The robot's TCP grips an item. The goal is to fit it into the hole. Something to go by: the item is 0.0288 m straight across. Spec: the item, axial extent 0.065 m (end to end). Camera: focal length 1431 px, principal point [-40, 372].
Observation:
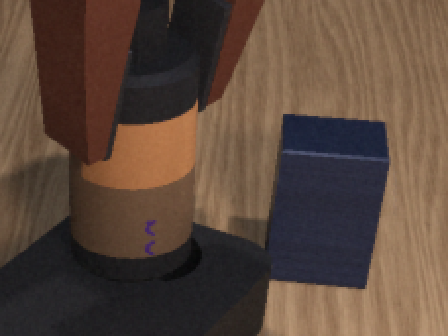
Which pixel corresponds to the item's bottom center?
[129, 253]

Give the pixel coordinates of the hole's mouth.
[140, 250]

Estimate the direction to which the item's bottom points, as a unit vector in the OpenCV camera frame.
[0.05, 0.79, 0.61]

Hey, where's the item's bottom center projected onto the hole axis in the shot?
[141, 243]

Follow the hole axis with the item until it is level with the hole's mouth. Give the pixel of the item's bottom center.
[129, 261]

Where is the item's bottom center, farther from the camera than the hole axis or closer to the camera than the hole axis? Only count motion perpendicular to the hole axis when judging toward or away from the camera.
Closer

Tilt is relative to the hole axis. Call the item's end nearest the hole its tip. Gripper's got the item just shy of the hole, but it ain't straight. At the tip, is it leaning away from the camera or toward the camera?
Away

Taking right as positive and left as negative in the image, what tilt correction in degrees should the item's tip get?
-3°

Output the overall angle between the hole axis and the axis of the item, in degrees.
4°
